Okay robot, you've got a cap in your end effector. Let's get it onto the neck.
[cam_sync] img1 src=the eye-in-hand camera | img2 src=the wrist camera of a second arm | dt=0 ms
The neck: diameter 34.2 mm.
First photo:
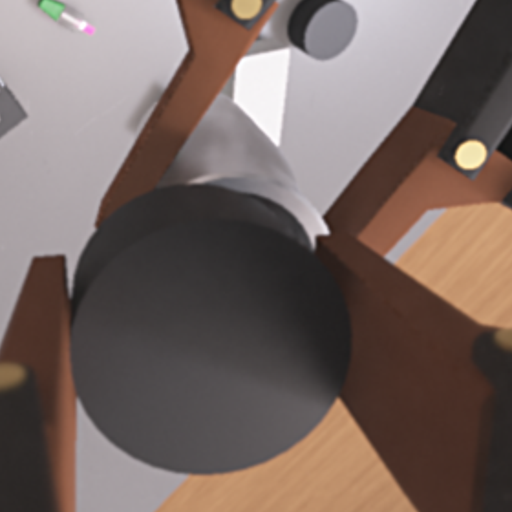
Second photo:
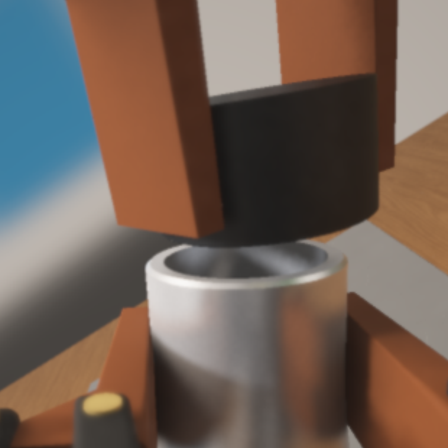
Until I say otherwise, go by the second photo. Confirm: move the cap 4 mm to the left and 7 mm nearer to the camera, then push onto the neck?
Not yet. Tilt the cap's tail end 4° to the right and 4° further from the camera, pivoting on its leading end. Then make that move, and slide it straight on.
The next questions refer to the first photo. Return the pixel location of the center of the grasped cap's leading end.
[188, 297]
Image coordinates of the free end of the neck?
[230, 272]
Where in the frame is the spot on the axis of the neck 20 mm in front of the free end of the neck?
[244, 319]
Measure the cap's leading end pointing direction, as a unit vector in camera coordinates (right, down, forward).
[0.01, -0.31, 0.95]
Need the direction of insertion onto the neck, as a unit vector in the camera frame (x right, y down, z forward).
[0.10, -0.31, 0.94]
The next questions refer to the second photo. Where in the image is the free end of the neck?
[243, 256]
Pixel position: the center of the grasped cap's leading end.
[264, 215]
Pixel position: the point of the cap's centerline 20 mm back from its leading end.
[254, 99]
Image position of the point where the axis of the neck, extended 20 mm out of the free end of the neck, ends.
[240, 137]
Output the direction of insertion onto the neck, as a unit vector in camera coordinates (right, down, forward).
[0.08, 0.95, 0.30]
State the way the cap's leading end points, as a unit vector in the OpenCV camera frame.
[0.16, 0.92, 0.35]
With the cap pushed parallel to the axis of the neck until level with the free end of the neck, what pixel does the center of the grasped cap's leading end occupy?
[265, 247]
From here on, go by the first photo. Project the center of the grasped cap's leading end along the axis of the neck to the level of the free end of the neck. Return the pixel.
[186, 285]
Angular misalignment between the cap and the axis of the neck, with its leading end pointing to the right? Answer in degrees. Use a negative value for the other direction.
-5
